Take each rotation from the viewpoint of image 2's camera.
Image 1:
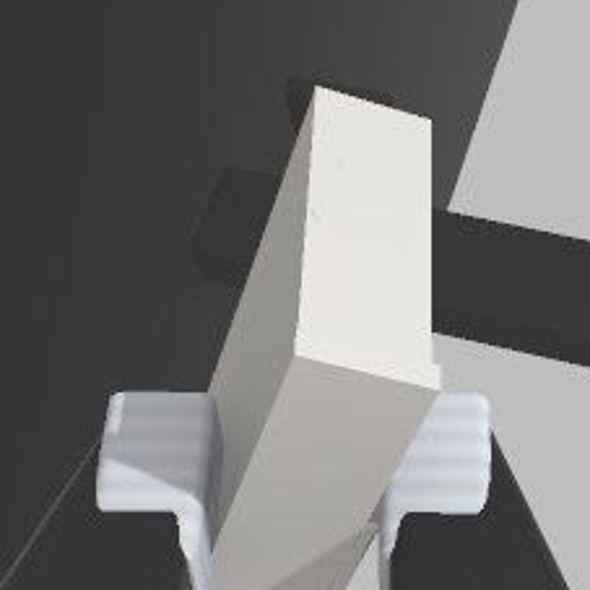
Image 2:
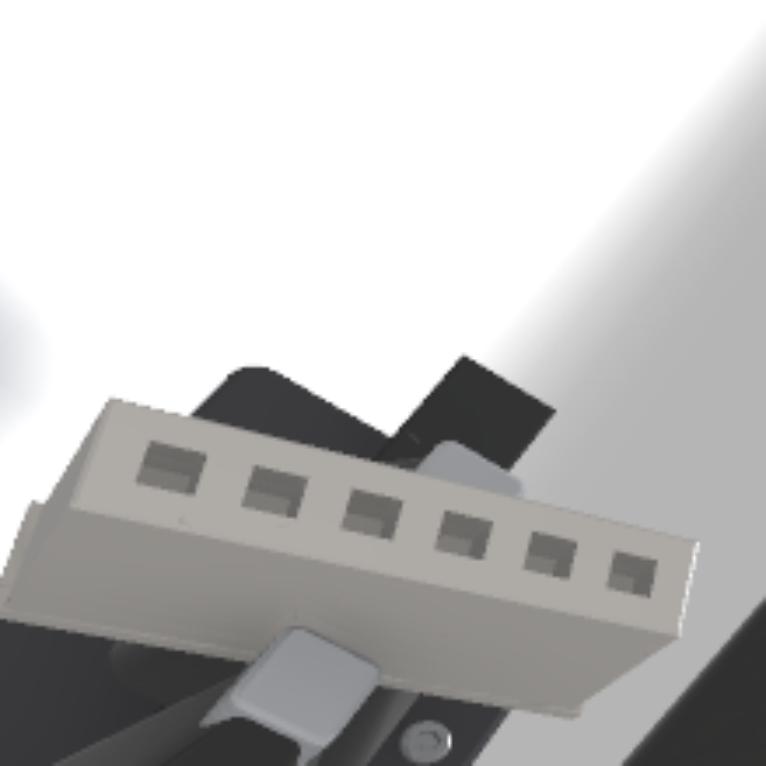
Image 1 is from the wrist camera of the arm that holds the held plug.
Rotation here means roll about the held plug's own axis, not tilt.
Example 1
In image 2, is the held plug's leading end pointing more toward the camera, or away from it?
Toward
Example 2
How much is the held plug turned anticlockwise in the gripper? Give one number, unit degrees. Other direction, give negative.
20
